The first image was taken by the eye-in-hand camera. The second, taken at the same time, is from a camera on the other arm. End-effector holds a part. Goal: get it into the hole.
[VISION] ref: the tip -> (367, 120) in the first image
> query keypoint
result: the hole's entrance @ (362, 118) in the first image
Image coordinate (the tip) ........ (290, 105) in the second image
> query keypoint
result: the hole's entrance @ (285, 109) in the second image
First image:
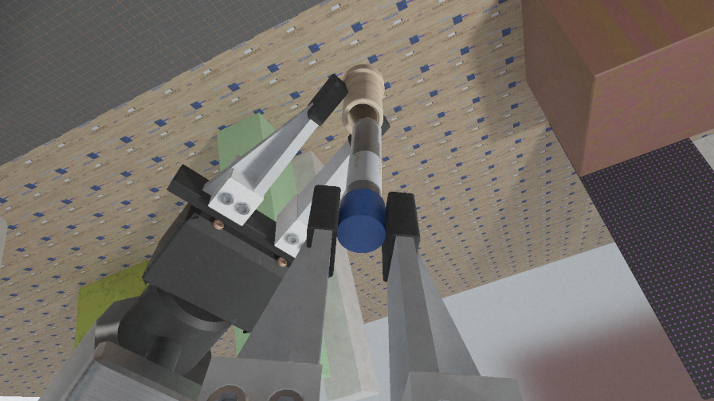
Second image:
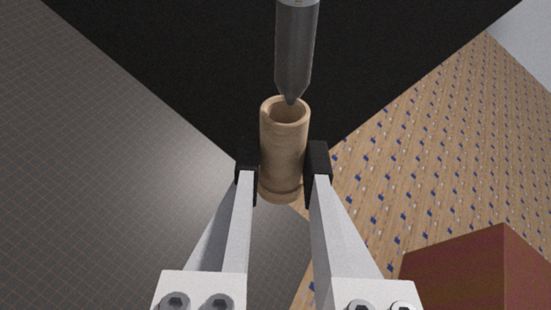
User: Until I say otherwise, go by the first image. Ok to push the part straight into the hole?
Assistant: No. Shift the part 2 mm left. Then guide it straight in.
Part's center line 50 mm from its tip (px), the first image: (363, 192)
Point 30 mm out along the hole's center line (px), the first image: (361, 155)
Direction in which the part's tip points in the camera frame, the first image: [0.04, -0.57, 0.82]
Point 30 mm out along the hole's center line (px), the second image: (291, 17)
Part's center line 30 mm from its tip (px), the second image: (296, 13)
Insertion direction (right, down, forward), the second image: [-0.03, 0.69, 0.72]
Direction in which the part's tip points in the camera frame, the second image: [-0.03, 0.67, 0.75]
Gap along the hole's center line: 1 mm
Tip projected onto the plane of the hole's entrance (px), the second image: (289, 107)
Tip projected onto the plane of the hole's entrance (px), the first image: (367, 119)
